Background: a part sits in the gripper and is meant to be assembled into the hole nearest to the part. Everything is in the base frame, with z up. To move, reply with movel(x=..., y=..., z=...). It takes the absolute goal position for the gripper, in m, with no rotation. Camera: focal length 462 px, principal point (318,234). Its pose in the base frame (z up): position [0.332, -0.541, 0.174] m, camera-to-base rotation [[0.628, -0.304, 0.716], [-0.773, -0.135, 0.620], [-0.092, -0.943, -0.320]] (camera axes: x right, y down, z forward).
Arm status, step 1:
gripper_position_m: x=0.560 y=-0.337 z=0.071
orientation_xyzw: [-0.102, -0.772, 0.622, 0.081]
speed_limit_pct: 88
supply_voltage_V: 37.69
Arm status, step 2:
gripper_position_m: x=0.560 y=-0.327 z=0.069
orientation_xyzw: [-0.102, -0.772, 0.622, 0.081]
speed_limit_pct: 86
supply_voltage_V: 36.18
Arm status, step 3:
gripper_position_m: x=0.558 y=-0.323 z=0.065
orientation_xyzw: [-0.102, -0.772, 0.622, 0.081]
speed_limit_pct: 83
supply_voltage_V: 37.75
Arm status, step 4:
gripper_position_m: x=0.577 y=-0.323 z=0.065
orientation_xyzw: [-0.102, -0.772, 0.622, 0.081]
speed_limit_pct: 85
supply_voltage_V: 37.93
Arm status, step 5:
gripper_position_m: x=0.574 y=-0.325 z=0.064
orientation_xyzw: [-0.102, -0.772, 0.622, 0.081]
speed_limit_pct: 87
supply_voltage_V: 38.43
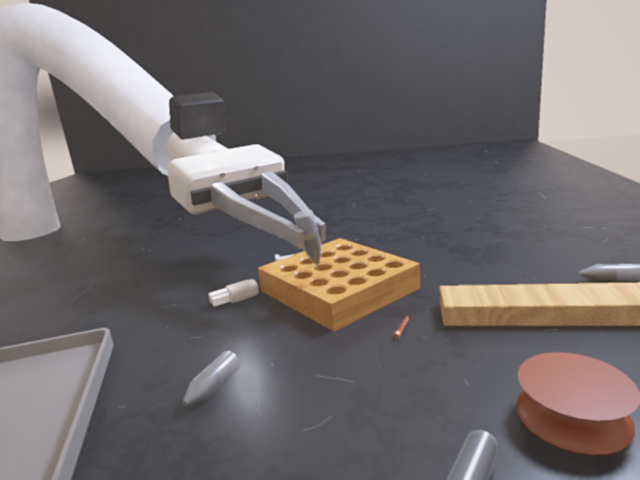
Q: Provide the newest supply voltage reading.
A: 38.43 V
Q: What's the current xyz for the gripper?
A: x=0.574 y=-0.325 z=0.064
